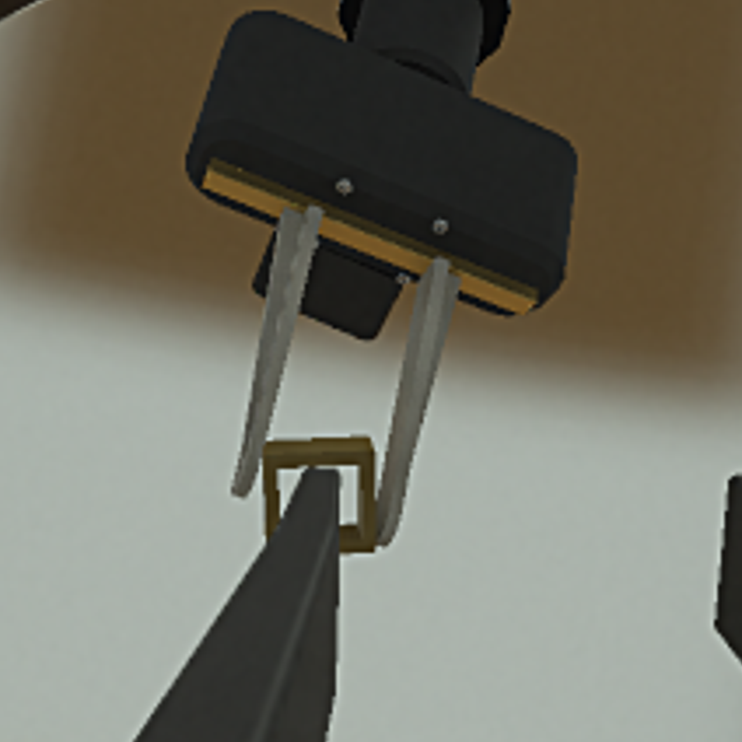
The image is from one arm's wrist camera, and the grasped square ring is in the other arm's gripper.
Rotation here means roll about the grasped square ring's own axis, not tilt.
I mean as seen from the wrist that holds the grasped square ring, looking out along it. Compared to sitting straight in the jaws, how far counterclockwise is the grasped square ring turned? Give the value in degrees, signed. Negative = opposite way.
-24

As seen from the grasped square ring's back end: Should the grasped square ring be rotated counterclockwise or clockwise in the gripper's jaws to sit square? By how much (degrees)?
24 degrees counterclockwise
